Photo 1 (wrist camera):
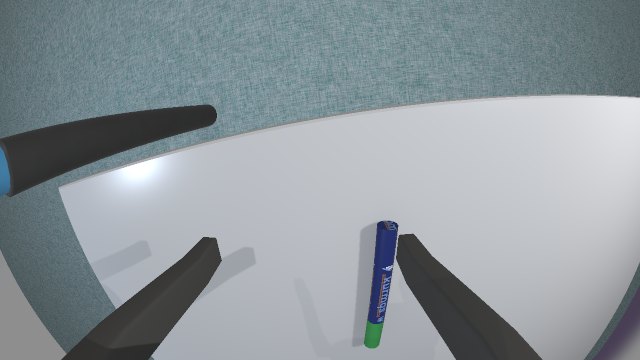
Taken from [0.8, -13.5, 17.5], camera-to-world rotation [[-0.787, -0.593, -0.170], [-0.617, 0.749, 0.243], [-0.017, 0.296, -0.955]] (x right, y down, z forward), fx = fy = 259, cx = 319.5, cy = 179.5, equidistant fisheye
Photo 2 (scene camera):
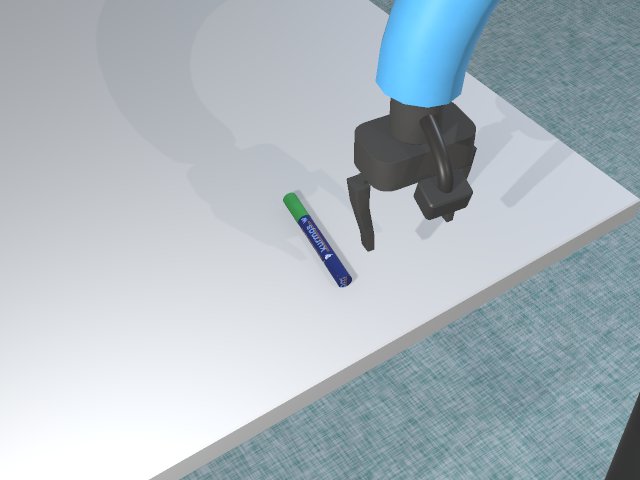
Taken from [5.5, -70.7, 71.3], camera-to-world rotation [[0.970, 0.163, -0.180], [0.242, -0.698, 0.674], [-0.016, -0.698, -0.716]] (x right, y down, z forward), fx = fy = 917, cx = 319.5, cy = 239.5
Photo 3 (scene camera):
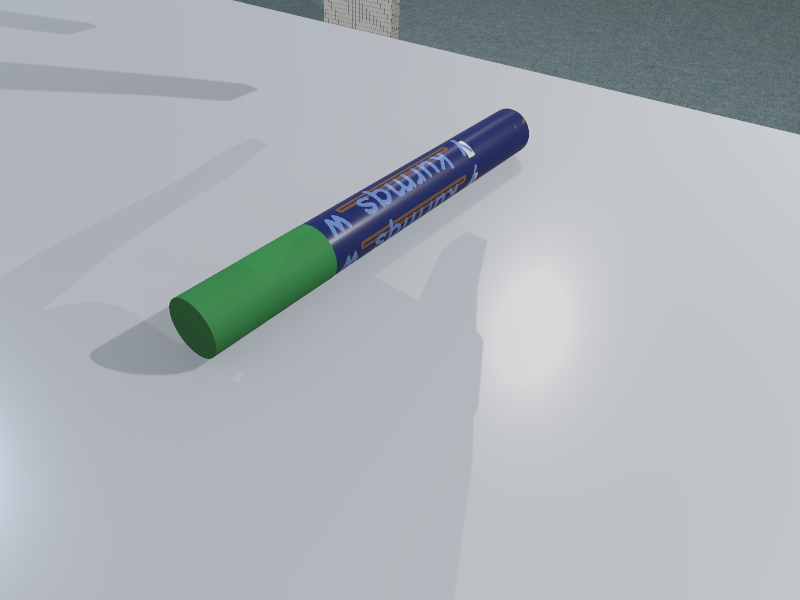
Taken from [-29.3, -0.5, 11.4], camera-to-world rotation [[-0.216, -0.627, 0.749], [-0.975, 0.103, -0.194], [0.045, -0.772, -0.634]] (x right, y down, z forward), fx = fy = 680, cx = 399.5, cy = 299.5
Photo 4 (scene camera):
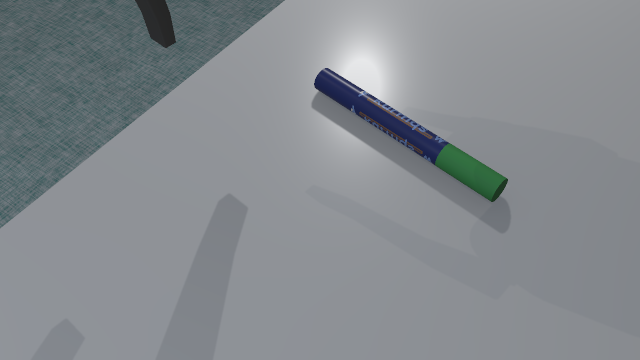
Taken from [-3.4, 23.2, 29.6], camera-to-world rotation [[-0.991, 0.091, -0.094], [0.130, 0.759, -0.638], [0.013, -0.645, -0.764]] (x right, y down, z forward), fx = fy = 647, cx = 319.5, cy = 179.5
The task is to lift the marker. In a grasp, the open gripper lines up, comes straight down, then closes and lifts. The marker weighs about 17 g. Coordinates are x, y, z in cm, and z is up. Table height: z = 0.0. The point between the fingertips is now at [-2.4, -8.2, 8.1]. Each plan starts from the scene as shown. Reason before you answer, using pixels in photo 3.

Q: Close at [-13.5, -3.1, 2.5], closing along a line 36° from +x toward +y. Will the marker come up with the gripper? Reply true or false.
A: Open fingertips: [255, 123] and [474, 231]
Their height above the table: 2.5 cm
Way in: clear.
Between the pads: nothing. They close 0.9 cm short of it.
Answer: false

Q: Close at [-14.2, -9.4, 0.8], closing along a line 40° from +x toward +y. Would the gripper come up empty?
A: Open fingertips: [456, 177] and [708, 278]
Their height above the table: 0.8 cm
Way in: a finger hits the marker at [433, 157].
Answer: Yes.

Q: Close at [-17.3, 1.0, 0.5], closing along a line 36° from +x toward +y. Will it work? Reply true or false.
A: Open fingertips: [108, 268] and [319, 439]
Their height above the table: 0.5 cm
Way in: clear.
The fingers overlap it by 1.2 cm from their tips.
Width at the pads: 1.6 cm
Once gripped, the pads press on it head-on.
Weight: about 17 g
Center of mass: [384, 208], 6.8 cm horizontally from the middle of where it's gripped
The pads can hold that.
Answer: true

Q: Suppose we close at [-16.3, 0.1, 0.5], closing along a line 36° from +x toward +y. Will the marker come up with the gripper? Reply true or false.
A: Open fingertips: [147, 244] and [355, 398]
Their height above the table: 0.5 cm
Way in: clear.
The fingers overlap it by 1.1 cm from their tips.
Width at the pads: 1.6 cm
Once gripped, the pads press on it head-on.
Weight: about 17 g
Center of mass: [384, 208], 5.7 cm horizontally from the middle of where it's gripped
The pads can hold that.
Answer: true
